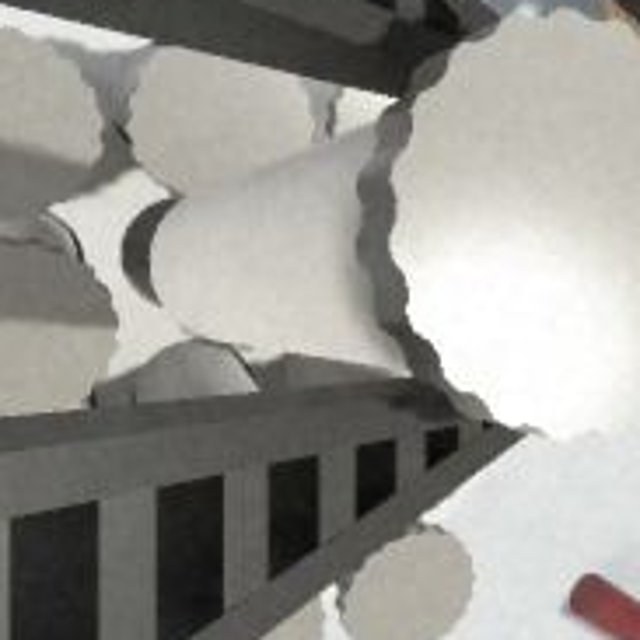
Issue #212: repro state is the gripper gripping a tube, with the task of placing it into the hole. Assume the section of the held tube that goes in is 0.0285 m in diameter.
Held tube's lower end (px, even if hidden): (234, 263)
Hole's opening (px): (186, 254)
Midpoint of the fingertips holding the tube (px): (521, 243)
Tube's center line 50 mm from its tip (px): (330, 253)
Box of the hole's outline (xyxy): [120, 196, 248, 311]
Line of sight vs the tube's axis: 14.2 degrees
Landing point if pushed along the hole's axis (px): (163, 190)

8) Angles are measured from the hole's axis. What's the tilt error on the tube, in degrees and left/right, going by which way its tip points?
4.9° left

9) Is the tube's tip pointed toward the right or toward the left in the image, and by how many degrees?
Toward the left, 4.9°

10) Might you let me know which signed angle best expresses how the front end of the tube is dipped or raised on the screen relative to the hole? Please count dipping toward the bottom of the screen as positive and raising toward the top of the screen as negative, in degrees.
+13.3°

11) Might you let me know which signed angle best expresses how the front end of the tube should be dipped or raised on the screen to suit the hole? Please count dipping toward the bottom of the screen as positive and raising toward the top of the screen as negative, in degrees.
-13.3°

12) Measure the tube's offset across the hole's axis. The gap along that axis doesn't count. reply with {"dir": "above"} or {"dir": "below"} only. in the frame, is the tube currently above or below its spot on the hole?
{"dir": "above"}

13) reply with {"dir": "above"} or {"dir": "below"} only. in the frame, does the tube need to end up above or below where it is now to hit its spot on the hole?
{"dir": "below"}
